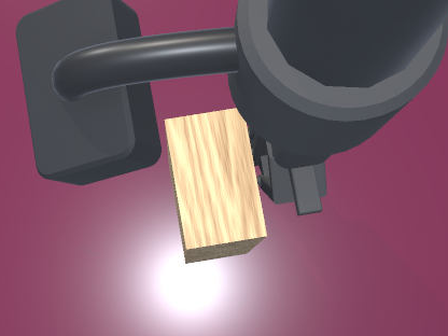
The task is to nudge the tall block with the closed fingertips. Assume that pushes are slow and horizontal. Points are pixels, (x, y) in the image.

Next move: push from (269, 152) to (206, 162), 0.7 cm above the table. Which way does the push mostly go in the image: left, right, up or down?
left

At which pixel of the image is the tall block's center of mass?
(210, 195)

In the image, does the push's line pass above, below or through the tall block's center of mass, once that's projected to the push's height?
Above it

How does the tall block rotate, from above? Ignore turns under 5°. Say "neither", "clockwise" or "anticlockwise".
anticlockwise
